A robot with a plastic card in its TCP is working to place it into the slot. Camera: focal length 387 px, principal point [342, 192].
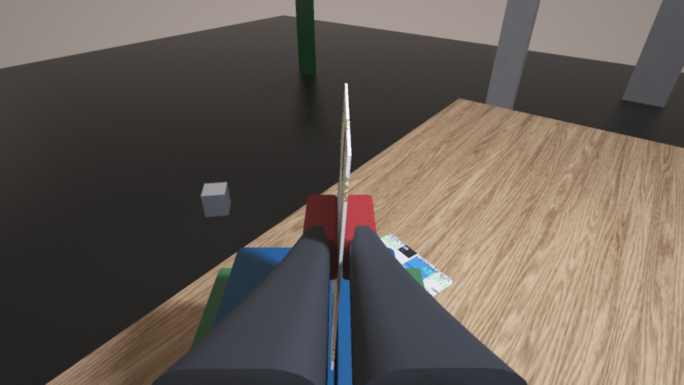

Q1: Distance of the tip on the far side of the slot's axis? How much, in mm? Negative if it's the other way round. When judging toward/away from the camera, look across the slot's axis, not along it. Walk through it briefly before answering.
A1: Tip at [333, 309], slot at [336, 328]
Gap along the axis ≈ 18.2 mm
Pushed straight in, it lands at [333, 337]
Its miss has a component of 9.0 px nearer to the camera
Scale that way ≈ 1.92 px/mm
Offset = 9.0 / 1.92 = 4.7 mm
So: -4.7
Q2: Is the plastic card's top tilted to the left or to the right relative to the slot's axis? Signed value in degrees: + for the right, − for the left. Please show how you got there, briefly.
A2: Tip at [333, 309]
50 mm back along its center line: [340, 211]
If it were straight, that would be at [331, 211]
The difference has a component of 8.5 px to the right
At about 2.92 px/mm, that's 8.5 / 2.92 = 2.9 mm
Its top leans asin(2.9 / 50) = 3° that way, so its tip points to the left
So: +3
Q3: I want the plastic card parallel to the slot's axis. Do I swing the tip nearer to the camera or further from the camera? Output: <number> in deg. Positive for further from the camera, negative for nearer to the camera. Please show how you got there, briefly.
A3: Tip at [333, 309]
50 mm back along its center line: [340, 211]
If it were straight, that would be at [331, 211]
The difference has a component of 0.4 px further from the camera
At about 1.73 px/mm, that's 0.4 / 1.73 = 0.2 mm
Its top leans asin(0.2 / 50) = 0° that way
So: 0
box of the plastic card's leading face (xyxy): [330, 265, 334, 366]
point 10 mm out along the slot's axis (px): [335, 313]
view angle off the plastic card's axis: 40 deg
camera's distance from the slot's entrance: 18.4 cm
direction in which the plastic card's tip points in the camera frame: [-0.06, 0.84, 0.54]
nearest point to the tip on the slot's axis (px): [335, 300]
